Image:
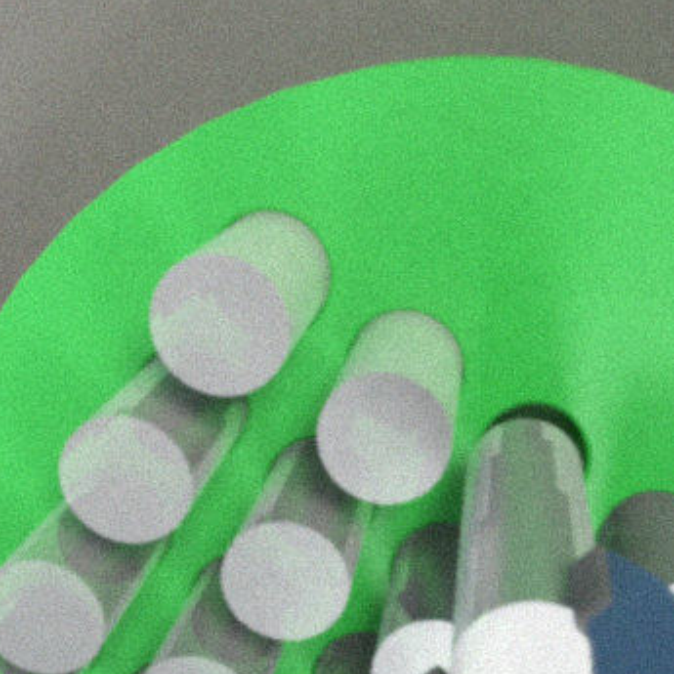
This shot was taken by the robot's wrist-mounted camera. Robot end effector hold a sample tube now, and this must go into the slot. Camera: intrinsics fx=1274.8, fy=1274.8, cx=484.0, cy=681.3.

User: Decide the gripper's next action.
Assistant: Shift the sample tube 2 mm right and 3 mm to the far side. Then guide it straight in.
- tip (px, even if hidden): (524, 474)
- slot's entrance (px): (532, 460)
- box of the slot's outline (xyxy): [477, 405, 588, 513]
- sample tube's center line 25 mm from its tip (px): (526, 514)
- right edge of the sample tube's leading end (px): (576, 471)
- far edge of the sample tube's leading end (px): (526, 523)
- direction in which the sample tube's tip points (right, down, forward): [0.02, -0.45, 0.89]
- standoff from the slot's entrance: 17 mm
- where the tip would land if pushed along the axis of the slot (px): (523, 449)
